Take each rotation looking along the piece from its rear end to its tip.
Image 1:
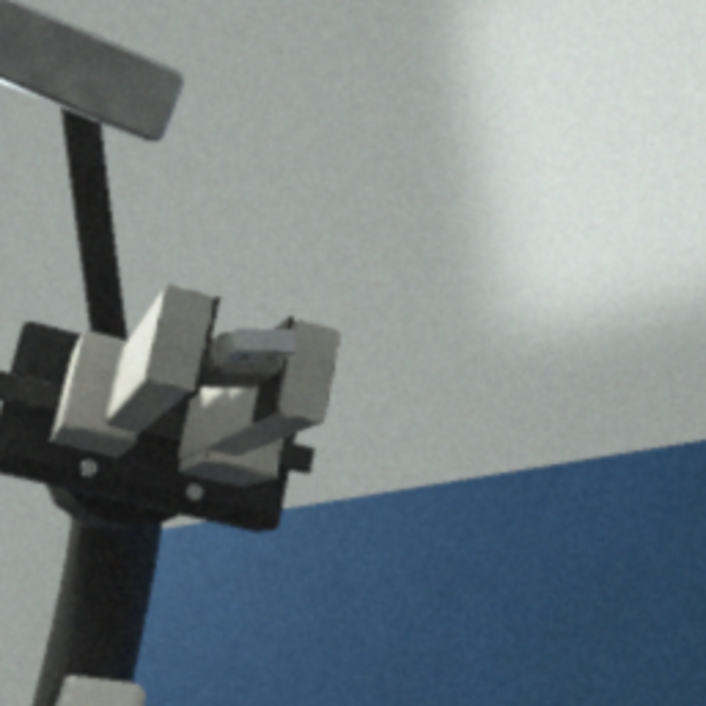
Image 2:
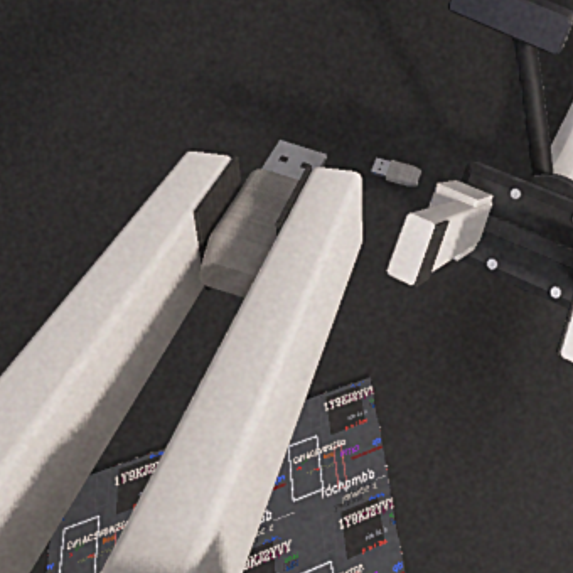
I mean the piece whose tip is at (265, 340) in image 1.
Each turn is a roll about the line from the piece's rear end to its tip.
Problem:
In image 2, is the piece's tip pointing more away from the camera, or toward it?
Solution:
away
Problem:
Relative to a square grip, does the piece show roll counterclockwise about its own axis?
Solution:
no
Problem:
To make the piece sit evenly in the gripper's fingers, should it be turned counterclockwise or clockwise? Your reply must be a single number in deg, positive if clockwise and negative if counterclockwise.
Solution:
-13
